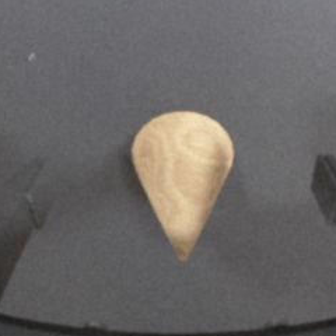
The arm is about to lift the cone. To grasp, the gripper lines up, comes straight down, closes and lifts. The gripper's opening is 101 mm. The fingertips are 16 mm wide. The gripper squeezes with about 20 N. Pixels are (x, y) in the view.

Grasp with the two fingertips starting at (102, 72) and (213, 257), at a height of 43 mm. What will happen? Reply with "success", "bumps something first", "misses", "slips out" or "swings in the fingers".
success
